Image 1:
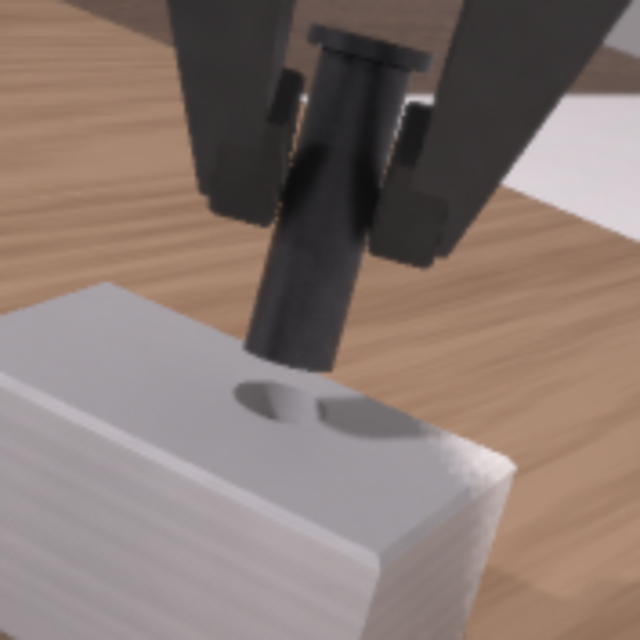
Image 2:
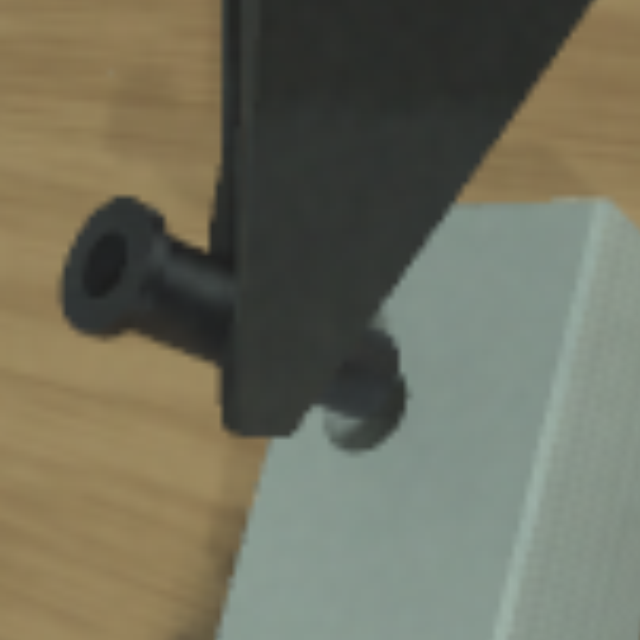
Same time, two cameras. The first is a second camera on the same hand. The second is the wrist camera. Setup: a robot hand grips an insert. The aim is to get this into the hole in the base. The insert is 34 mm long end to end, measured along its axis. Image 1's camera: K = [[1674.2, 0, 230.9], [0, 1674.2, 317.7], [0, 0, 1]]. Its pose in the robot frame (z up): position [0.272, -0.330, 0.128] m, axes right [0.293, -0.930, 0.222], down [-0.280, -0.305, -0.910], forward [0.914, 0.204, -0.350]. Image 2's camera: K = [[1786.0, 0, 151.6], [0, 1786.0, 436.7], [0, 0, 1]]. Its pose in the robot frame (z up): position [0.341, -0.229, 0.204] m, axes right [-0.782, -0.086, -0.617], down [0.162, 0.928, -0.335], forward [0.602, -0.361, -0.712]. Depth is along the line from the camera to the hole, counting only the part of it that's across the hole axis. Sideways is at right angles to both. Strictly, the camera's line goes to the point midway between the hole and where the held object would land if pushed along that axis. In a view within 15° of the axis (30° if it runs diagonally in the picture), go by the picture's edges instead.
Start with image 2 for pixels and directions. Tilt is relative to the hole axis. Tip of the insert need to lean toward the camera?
No

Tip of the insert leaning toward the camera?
Yes

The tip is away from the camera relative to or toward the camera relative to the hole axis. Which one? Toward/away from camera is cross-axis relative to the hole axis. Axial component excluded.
Toward

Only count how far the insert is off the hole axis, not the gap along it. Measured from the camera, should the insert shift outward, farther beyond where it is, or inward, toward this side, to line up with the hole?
Outward

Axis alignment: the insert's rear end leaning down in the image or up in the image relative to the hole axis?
Down
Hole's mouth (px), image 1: (280, 402)
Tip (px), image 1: (287, 358)
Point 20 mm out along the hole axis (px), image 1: (325, 229)
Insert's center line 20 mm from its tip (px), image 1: (337, 171)
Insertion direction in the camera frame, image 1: [-0.22, 0.91, 0.35]
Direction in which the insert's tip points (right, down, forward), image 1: [-0.24, 0.96, 0.16]
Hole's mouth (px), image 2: (364, 405)
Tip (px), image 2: (363, 373)
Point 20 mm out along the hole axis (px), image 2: (254, 334)
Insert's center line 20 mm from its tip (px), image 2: (217, 312)
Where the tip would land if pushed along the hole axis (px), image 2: (397, 396)
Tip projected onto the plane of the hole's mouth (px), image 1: (273, 415)

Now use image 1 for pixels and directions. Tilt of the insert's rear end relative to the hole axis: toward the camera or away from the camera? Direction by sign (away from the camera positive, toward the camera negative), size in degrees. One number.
11
